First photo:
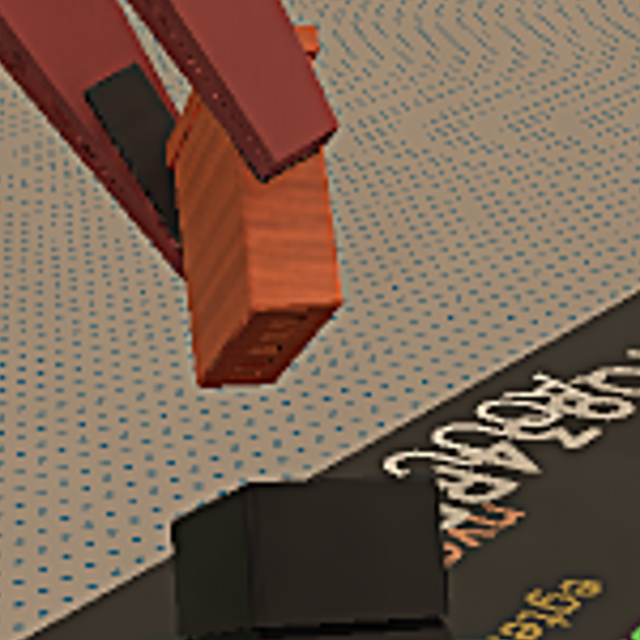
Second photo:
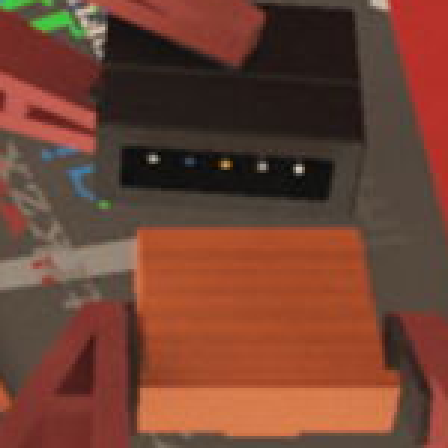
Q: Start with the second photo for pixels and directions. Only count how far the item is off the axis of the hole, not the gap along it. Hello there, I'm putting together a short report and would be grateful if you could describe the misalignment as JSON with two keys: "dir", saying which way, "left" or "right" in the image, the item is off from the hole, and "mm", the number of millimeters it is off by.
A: {"dir": "right", "mm": 2}
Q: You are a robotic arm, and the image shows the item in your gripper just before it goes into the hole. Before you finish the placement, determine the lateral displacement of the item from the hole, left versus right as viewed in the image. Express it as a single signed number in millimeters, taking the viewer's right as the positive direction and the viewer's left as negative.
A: +2 mm
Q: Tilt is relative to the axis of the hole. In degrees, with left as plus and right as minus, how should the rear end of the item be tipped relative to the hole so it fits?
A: +5°
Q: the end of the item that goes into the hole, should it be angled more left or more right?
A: right
